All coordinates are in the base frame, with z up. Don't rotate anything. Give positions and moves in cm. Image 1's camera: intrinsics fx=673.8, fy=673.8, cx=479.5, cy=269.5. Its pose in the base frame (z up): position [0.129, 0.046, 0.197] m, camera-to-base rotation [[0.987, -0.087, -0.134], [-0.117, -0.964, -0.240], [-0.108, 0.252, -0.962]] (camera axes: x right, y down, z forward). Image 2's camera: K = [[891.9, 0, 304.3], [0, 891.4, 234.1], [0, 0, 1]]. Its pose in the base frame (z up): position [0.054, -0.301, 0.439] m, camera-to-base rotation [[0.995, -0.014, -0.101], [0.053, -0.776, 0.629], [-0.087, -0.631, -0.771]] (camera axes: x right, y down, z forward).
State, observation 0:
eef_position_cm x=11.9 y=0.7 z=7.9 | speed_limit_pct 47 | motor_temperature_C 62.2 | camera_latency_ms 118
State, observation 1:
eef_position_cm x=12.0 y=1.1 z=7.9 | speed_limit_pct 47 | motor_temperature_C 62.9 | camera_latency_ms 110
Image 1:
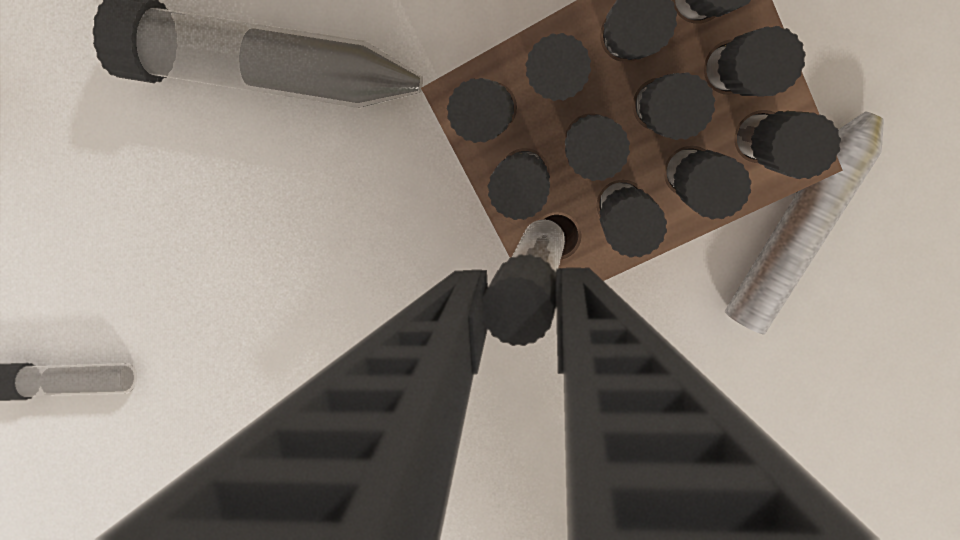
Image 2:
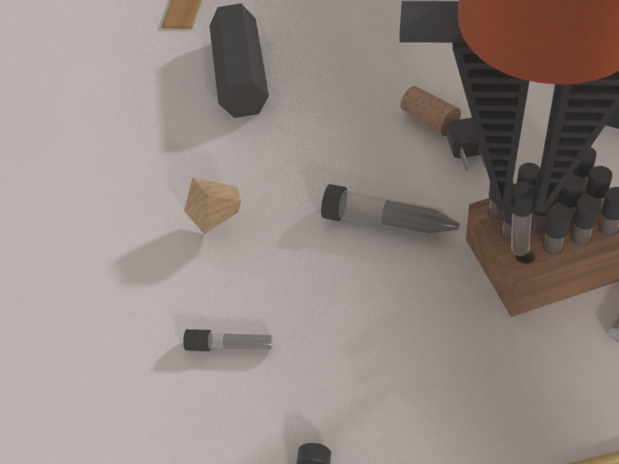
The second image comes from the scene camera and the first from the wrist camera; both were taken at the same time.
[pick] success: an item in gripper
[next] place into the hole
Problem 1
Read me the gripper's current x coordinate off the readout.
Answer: 12.0 cm

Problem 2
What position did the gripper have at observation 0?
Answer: x=11.9 y=0.7 z=7.9

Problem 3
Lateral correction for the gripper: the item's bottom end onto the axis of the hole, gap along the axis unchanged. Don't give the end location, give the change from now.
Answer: x=0.3 y=-0.1 z=0.0
